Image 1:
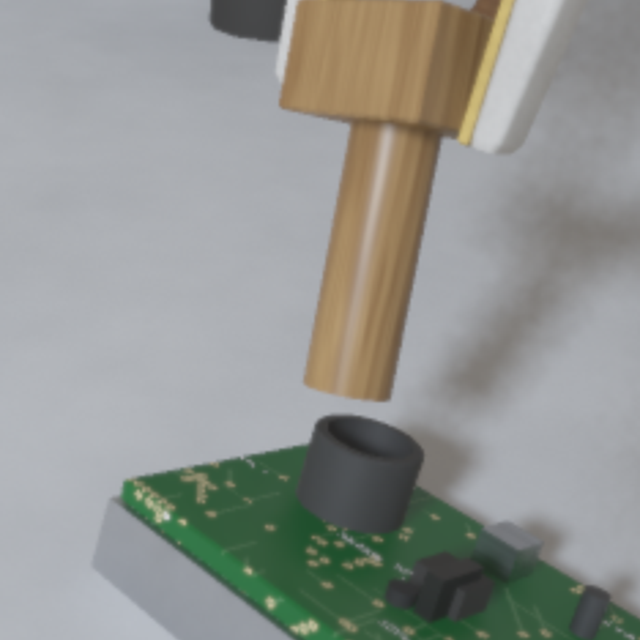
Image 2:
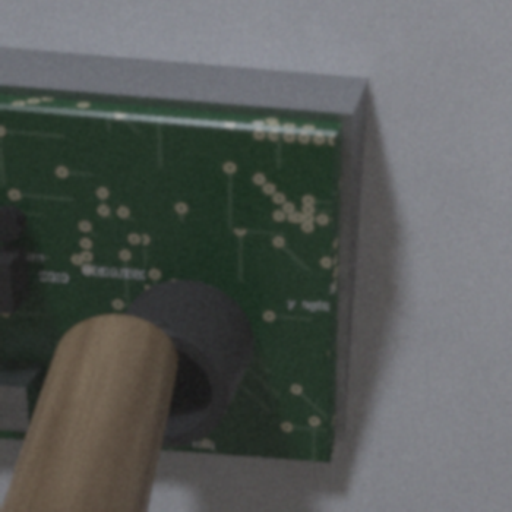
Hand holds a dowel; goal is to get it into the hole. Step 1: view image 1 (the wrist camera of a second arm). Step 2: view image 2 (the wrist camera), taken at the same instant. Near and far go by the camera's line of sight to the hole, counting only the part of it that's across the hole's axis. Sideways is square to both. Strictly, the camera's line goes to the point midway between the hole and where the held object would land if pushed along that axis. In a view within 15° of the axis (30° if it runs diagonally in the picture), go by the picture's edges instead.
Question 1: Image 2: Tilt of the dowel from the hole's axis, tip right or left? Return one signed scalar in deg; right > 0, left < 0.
-12.3
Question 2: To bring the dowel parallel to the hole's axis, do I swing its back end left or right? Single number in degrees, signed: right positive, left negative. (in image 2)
-12.3
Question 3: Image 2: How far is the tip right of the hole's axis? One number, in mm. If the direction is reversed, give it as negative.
-6.2
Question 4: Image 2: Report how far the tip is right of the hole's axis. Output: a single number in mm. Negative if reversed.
-6.2
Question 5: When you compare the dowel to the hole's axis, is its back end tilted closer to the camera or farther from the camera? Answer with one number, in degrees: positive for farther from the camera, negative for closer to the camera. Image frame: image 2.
0.1
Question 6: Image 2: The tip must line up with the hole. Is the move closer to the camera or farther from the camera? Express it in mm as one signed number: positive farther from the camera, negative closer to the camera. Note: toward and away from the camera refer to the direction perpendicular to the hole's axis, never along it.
9.6
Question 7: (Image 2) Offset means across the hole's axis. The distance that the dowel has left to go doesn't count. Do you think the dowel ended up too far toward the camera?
Yes
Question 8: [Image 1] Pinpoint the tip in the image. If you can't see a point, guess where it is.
[346, 390]
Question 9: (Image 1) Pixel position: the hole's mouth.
[369, 437]
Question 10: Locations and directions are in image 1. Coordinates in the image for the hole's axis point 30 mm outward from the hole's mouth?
[421, 268]
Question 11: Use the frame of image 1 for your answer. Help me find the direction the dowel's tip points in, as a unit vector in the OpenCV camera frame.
[-0.16, 0.98, 0.14]
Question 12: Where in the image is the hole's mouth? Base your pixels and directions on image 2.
[157, 390]
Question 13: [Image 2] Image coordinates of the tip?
[117, 361]
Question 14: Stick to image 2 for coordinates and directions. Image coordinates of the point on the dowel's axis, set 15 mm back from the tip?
[92, 452]
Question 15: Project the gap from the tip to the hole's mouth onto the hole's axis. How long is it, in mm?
10.3 mm
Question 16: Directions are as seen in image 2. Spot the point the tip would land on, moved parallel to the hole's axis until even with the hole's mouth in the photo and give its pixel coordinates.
[147, 315]
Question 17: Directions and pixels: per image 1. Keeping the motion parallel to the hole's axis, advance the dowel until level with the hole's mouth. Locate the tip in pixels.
[329, 449]
